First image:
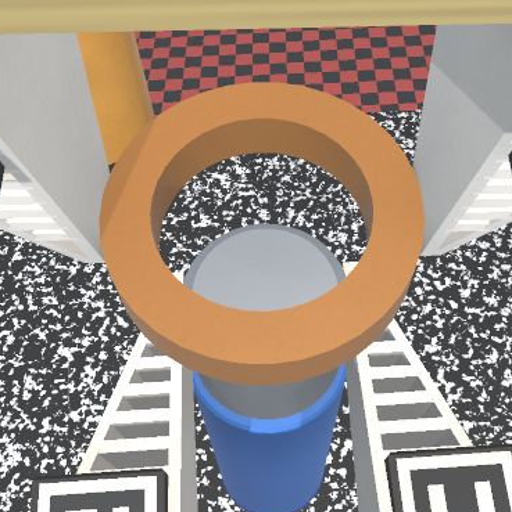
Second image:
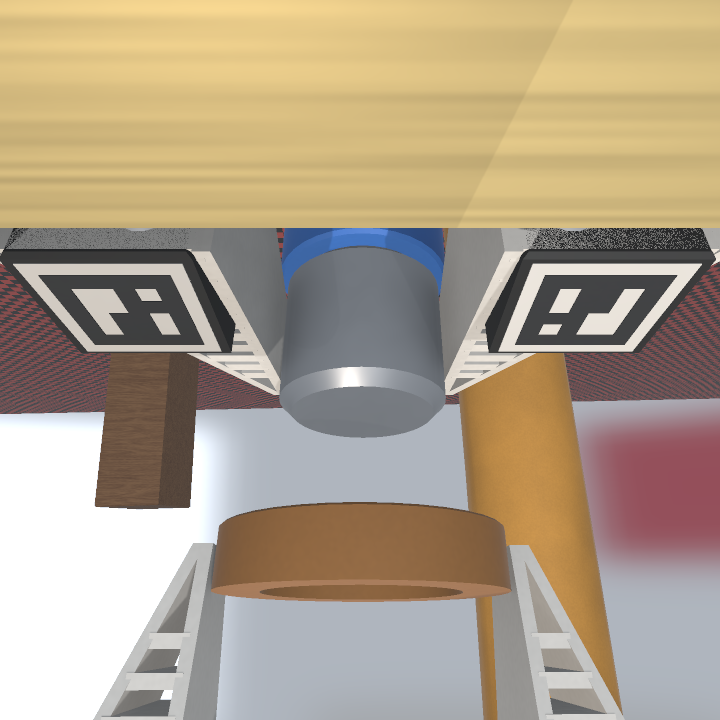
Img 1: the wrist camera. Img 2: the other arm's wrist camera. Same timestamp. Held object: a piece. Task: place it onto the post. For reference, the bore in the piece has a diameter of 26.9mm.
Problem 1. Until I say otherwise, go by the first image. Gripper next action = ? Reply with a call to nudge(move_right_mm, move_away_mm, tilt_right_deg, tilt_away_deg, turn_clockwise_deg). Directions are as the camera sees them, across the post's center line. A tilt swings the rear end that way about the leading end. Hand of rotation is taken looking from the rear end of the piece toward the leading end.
nudge(0.0, 0.0, 0, 0, 0)
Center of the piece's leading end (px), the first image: (263, 237)
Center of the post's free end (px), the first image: (265, 292)
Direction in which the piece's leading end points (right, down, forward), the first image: [0.01, 0.52, 0.85]
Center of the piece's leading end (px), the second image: (361, 532)
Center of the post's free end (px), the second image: (362, 414)
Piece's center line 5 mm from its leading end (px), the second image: (361, 570)
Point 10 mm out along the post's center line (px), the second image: (362, 479)
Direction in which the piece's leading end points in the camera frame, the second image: [0.00, -0.89, 0.46]
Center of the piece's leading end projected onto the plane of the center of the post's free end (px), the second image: (362, 414)
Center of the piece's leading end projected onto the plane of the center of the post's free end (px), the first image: (265, 292)
